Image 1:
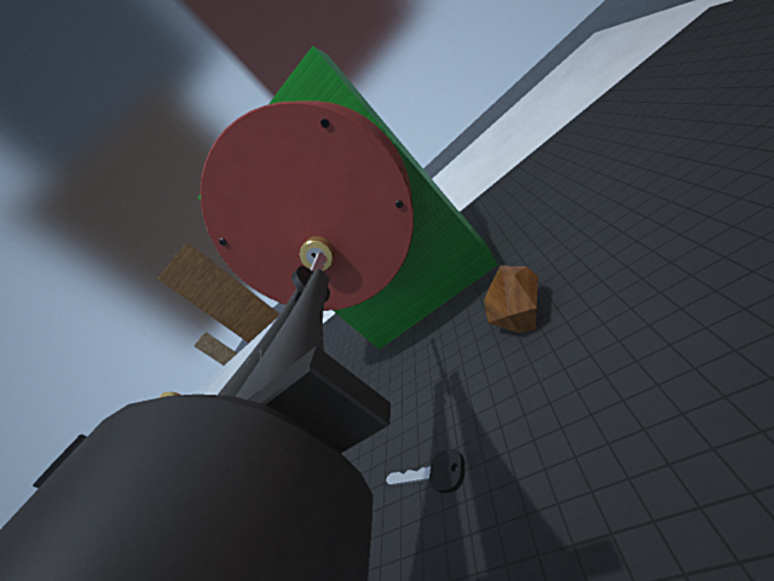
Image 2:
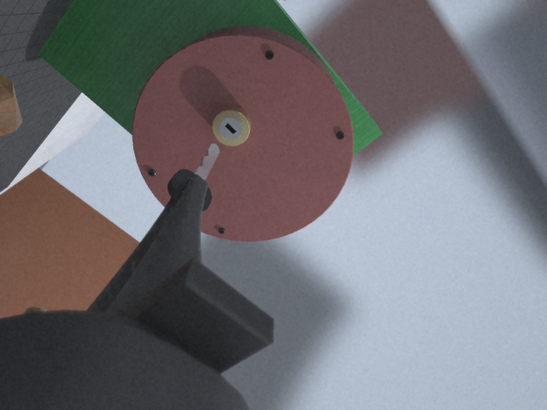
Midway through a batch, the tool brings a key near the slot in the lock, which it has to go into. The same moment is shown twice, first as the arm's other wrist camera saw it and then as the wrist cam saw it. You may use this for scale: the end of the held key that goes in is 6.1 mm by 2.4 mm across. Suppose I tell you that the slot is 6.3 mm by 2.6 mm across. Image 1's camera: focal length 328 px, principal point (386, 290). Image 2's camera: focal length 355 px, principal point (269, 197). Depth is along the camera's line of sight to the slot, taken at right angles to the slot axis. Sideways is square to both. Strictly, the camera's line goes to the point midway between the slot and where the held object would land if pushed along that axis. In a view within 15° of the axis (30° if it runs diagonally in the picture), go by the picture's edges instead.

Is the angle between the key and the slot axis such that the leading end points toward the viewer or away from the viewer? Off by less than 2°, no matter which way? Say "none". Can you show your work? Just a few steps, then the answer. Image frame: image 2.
If it were straight, the key would be seen about 24° from end-on
It's seen about 31° from end-on
Its back end leans 31 - 24 = 7° away from the viewer, so its leading end points toward the viewer
Answer: toward
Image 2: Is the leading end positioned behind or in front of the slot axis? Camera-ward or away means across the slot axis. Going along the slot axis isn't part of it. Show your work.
Image 2: leading end at (215, 146), slot at (230, 128)
Image 1: leading end at (322, 255), slot at (316, 256)
Let g be the gap along the axis, d the offset away from image 2's camera, and s the offset to the right in image 2
s ≈ -3.7 mm
In image 2 it looks 11.5 mm out along the axis: 0.36 g + 0.93 d + 0.02 s = 11.5
In image 1 it looks -2.7 mm out along the axis: 0.47 g - 0.88 d + 0.09 s = -2.7
Solving: g = 10.6 mm, d = 8.3 mm
Answer: behind
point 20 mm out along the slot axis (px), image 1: (308, 271)
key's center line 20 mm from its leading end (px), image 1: (318, 267)
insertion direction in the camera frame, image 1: [0.04, -0.50, 0.86]
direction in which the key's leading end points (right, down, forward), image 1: [-0.06, -0.43, 0.90]
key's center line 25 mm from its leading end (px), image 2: (201, 171)
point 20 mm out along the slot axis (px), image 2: (225, 142)
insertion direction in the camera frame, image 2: [0.04, -0.50, 0.86]
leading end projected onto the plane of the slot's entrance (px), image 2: (218, 139)
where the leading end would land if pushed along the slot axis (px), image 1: (326, 247)
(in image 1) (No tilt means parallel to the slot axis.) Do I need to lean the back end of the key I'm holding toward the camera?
No.
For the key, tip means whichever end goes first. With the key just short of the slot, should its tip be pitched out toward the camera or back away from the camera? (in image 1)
Out toward the camera
